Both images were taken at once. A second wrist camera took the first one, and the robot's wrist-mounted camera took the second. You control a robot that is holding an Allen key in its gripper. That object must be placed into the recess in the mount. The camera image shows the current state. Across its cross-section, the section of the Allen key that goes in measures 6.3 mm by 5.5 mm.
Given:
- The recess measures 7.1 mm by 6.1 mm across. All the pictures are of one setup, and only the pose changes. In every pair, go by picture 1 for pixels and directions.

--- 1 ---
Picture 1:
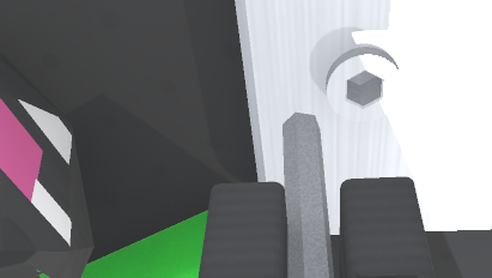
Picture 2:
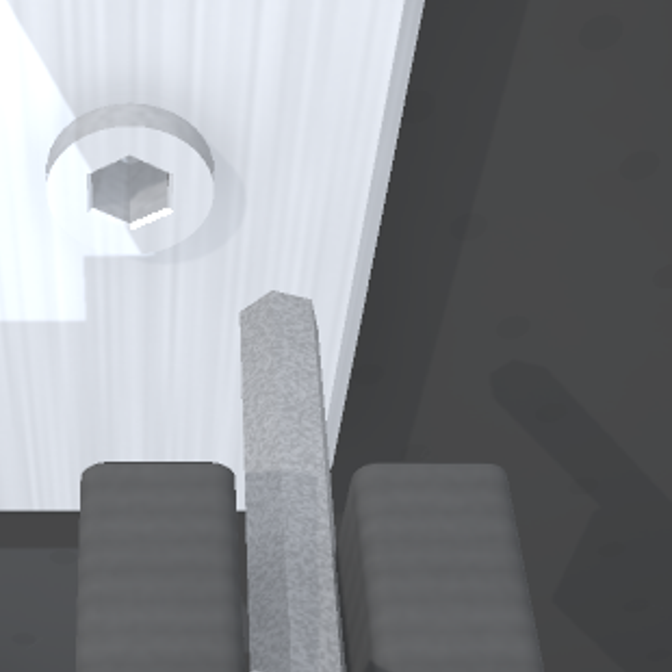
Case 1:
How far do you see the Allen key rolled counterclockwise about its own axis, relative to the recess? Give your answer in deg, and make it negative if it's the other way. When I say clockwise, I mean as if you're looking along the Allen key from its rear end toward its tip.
15
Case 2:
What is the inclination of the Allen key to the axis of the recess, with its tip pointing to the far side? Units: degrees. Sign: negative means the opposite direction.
-5
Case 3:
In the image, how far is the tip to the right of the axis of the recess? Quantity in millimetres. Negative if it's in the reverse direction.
-11
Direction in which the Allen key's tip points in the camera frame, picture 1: [-0.05, -0.79, 0.61]

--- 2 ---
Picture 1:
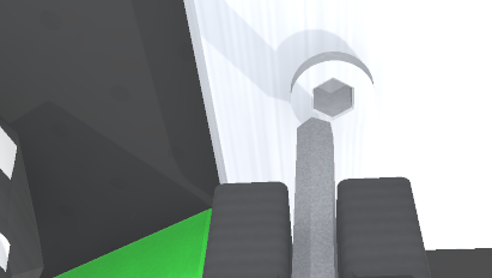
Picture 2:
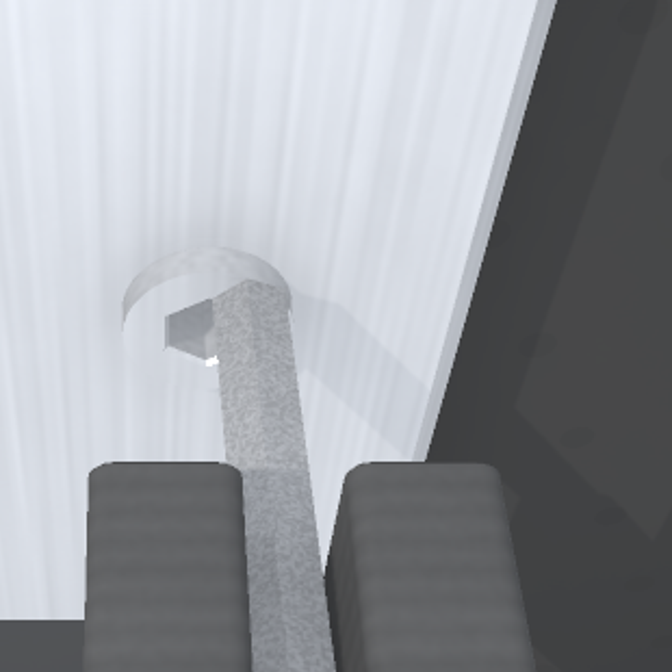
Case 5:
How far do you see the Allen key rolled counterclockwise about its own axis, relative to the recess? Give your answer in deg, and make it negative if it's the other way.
10
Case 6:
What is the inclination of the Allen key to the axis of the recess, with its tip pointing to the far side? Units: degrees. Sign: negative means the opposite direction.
-1
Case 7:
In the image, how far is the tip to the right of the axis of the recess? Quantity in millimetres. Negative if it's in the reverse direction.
-3
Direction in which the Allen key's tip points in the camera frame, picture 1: [0.01, -0.76, 0.65]

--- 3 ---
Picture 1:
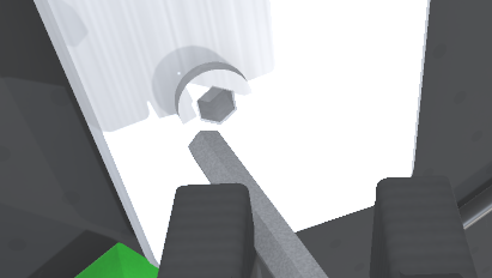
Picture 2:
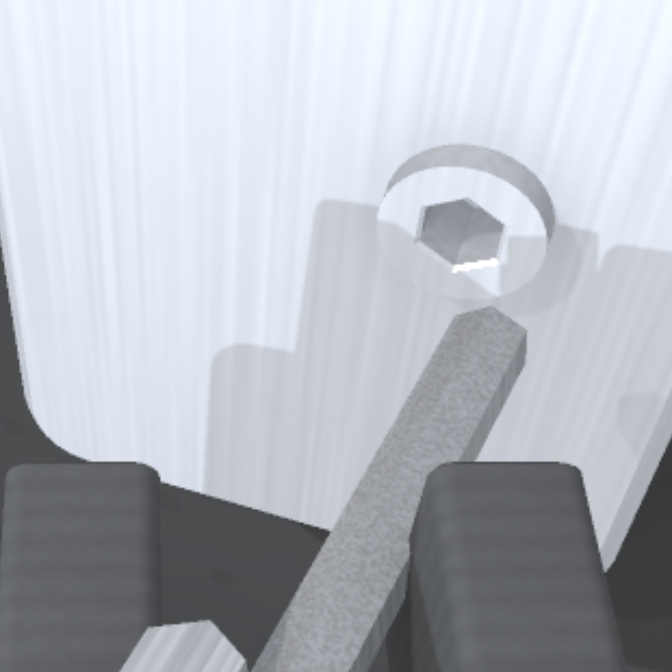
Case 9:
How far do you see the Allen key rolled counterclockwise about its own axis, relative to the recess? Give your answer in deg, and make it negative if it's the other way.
11
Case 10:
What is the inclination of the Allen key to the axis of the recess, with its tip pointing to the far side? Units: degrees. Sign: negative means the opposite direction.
-5
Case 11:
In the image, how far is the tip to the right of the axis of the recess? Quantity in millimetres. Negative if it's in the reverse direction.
-5
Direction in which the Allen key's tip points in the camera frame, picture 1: [-0.49, -0.66, 0.56]

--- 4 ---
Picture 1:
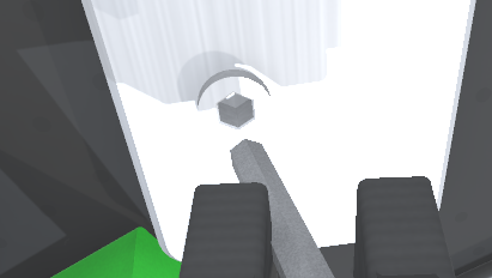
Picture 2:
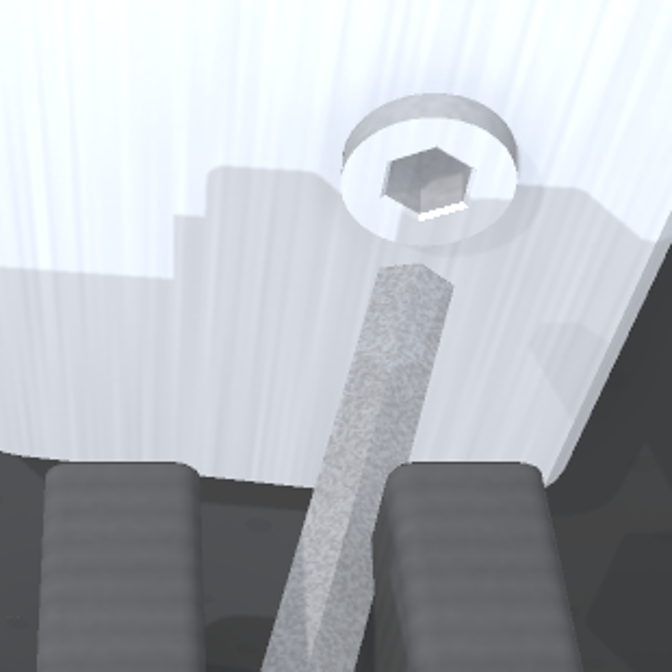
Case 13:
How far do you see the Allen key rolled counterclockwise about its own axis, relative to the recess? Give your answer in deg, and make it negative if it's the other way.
0
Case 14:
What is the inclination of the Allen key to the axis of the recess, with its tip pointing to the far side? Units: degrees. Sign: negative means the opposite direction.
4
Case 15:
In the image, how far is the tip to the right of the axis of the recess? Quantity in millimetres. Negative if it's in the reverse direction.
1
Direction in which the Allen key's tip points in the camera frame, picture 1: [-0.31, -0.62, 0.72]
